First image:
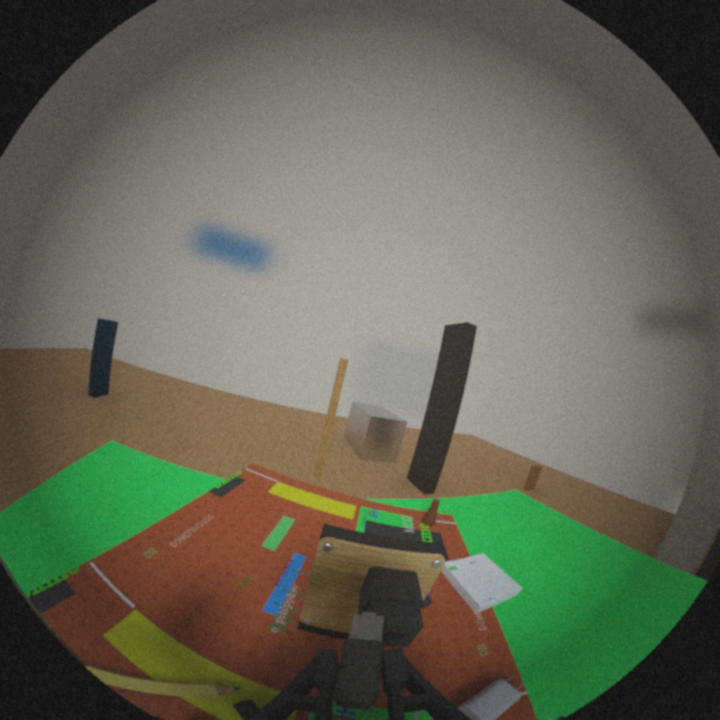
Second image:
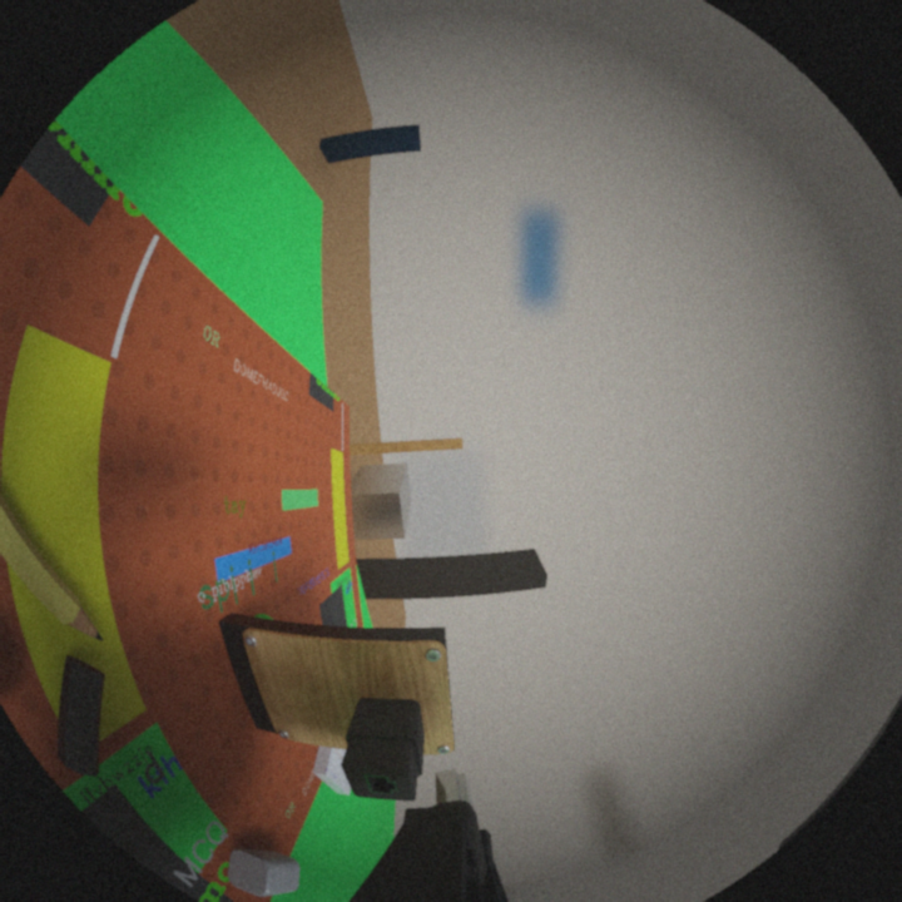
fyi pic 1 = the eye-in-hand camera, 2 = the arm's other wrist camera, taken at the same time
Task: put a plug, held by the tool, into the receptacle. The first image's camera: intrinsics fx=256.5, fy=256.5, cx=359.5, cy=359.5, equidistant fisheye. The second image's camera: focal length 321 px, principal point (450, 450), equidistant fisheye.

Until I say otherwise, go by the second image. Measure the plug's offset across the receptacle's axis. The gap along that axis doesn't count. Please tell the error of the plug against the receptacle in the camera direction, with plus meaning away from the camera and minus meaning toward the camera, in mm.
-22 mm
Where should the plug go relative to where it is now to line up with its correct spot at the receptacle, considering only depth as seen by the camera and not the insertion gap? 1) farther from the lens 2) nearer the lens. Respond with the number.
1
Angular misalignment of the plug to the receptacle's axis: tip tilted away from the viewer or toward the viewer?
away
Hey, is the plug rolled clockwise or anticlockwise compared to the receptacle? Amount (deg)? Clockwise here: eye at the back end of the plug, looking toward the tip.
anticlockwise, 13°
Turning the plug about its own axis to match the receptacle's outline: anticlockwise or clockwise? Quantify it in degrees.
clockwise, 13°
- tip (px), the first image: (368, 619)
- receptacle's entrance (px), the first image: (390, 636)
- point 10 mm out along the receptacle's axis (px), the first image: (391, 651)
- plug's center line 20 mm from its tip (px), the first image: (362, 655)
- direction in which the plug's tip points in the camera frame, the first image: [0.13, 0.10, 0.99]
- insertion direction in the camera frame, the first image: [0.05, 0.04, 1.00]
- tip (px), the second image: (450, 779)
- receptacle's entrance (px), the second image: (379, 784)
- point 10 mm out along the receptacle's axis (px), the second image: (375, 803)
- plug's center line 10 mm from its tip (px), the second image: (452, 800)
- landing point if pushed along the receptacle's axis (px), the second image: (449, 761)
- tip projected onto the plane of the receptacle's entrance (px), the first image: (369, 604)
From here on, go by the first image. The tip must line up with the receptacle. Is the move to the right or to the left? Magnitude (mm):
right, 10 mm
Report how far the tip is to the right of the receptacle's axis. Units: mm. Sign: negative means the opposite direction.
-10
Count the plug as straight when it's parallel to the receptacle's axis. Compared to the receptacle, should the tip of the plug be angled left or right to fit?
Left.
